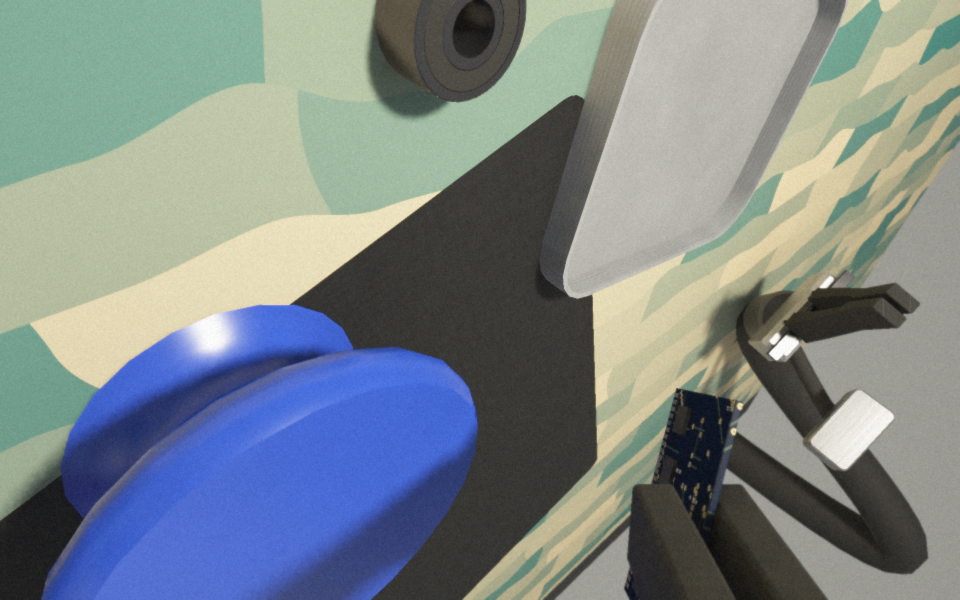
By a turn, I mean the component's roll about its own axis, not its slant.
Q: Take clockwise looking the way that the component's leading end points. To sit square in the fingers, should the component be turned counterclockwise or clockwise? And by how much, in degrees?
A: 16.2 degrees counterclockwise
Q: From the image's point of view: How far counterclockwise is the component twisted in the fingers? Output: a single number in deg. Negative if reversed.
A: -16.2
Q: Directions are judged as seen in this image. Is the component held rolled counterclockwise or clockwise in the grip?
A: clockwise
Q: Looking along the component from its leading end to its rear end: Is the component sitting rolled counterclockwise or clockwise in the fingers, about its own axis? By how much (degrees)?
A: 16.2 degrees counterclockwise
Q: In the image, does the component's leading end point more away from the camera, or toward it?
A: away
